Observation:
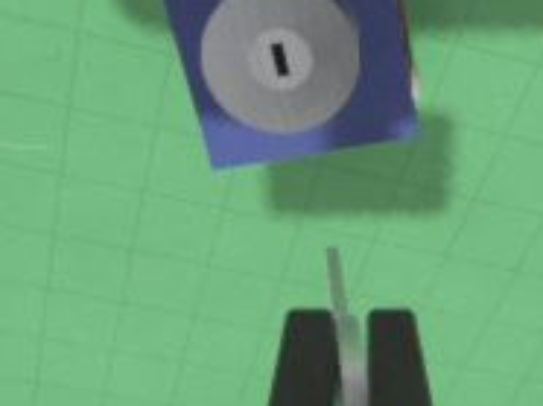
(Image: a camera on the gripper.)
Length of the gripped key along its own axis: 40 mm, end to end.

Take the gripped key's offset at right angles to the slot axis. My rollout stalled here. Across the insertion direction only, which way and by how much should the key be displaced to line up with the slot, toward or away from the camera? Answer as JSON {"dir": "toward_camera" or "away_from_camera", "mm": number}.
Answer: {"dir": "toward_camera", "mm": 18.9}

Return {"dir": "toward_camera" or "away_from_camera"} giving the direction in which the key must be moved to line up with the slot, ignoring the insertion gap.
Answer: {"dir": "toward_camera"}

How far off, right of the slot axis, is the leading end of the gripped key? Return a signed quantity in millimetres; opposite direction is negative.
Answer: +15.1

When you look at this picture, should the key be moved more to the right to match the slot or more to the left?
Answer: left

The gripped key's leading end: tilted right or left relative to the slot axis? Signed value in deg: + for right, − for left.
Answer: -10

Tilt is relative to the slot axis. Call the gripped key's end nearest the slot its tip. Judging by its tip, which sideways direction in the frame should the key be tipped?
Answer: Right

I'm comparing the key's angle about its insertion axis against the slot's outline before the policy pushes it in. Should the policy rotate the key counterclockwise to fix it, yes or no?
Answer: Yes.

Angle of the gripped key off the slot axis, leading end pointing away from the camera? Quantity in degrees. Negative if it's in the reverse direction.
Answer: -11

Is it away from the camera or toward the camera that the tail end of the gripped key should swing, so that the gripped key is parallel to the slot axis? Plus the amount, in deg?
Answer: Toward, 11°
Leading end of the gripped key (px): (330, 251)
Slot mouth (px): (280, 59)
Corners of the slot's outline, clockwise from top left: (270, 44), (282, 41), (290, 75), (277, 77)
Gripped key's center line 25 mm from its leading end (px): (346, 370)
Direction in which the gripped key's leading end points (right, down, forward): [-0.11, -0.59, 0.80]
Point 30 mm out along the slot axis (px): (262, 115)
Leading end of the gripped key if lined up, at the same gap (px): (256, 132)
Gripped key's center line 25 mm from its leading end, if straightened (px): (322, 343)
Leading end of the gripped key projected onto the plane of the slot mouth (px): (338, 159)
